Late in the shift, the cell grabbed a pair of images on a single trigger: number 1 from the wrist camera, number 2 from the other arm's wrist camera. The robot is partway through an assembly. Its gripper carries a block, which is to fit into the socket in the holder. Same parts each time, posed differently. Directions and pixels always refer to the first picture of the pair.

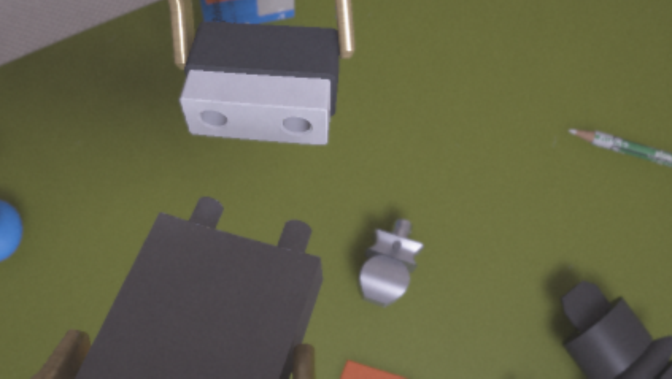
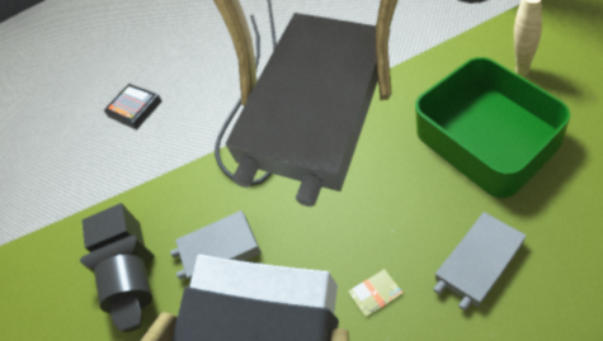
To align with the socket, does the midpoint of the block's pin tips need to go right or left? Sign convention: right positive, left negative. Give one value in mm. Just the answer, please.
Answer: -4

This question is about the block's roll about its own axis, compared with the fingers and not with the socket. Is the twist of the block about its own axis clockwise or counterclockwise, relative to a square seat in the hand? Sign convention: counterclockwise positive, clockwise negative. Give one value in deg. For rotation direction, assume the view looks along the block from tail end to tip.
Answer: 2.5

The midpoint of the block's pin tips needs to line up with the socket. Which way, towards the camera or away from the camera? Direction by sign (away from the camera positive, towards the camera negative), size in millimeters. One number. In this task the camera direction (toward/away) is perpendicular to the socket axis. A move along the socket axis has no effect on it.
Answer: -1

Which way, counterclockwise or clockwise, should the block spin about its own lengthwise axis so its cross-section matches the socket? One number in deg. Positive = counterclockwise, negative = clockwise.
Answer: -2.7

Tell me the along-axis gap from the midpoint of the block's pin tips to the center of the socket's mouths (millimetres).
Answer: 25 mm

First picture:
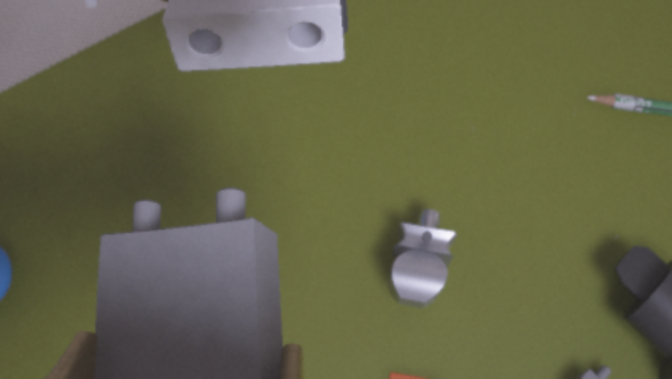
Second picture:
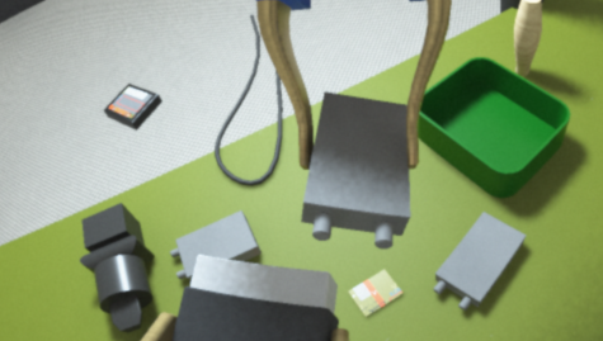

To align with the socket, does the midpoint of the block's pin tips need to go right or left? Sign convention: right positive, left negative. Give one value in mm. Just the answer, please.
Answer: 10

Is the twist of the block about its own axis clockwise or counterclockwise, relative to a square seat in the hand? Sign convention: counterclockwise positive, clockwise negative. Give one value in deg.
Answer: 17.1

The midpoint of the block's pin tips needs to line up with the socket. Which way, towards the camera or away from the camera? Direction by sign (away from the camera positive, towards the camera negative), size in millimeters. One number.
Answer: -33

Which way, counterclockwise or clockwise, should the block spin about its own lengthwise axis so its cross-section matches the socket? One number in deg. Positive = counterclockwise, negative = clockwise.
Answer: -13.5

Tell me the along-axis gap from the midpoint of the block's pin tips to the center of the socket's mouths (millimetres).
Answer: 21 mm

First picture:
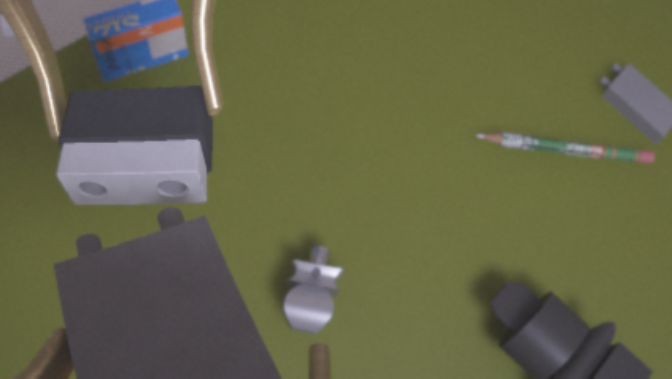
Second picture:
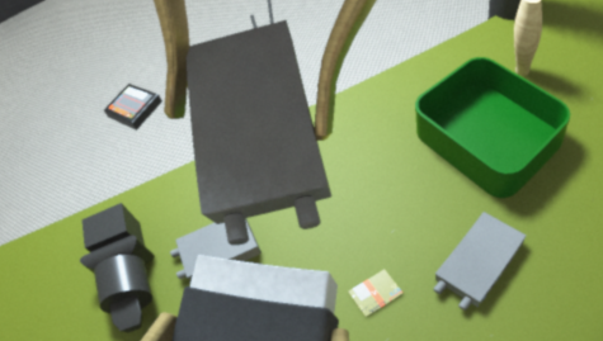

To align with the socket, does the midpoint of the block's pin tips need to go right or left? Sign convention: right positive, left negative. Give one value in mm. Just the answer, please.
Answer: 0

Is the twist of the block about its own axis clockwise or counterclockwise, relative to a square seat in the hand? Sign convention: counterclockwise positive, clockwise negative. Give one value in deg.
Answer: 2.5

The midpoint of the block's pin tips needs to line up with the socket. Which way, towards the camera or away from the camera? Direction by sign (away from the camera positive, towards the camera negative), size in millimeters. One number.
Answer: 0

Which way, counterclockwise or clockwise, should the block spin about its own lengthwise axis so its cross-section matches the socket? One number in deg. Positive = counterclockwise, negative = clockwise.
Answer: -1.4

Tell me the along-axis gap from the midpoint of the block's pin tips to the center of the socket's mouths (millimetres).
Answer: 11 mm
